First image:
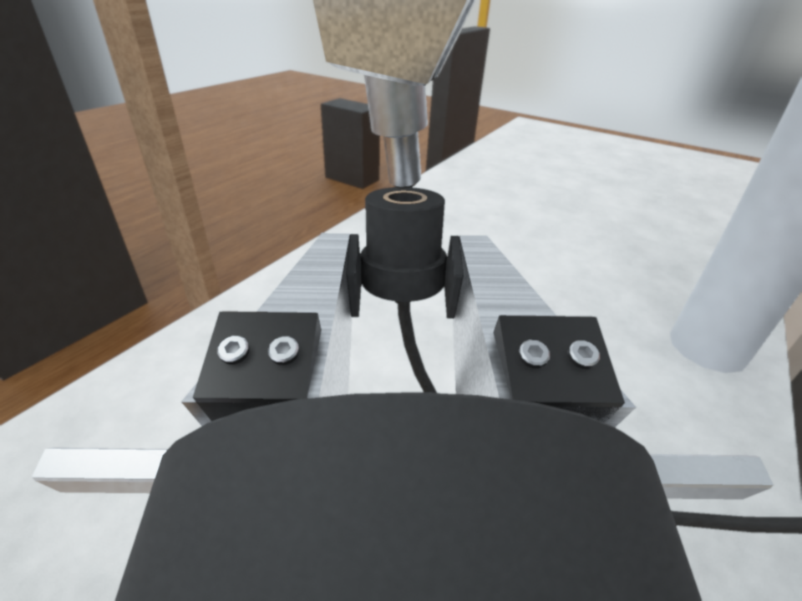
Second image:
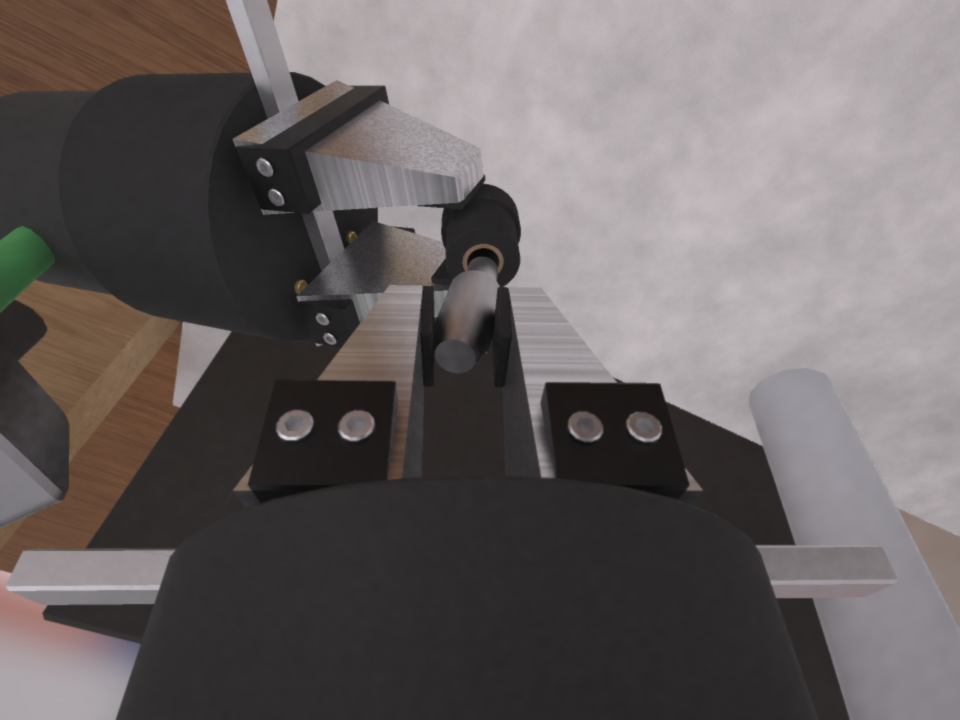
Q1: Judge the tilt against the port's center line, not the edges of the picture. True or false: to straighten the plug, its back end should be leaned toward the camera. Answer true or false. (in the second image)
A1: false
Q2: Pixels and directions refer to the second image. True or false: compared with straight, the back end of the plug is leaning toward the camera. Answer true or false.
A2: true
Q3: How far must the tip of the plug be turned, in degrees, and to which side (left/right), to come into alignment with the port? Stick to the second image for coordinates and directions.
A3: 10 degrees, left
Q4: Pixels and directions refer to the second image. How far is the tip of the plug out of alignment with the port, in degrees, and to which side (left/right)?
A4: 10 degrees, right
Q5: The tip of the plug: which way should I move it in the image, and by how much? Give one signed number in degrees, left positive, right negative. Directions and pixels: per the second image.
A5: 10°
